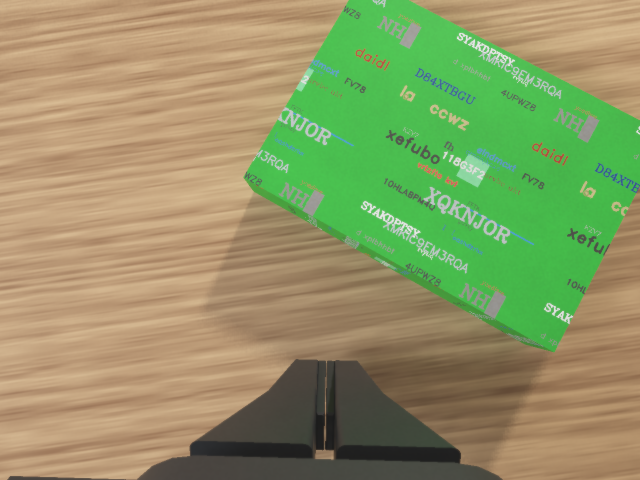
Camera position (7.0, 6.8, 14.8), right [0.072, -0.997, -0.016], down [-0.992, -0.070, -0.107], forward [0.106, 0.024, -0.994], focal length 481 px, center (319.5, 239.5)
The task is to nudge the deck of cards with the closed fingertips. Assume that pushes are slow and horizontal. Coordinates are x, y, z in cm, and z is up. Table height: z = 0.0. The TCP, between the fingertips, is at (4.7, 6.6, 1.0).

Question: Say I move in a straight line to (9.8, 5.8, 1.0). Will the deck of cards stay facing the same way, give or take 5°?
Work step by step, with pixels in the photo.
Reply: The push goes from (326, 376) to (368, 197).
In the photo, it goes mostly up.
The center of mass is at (445, 164).
The push's line passes left of the center of mass.
Pushing up, left of the center of mass, turns it clockwise.
Answer: No
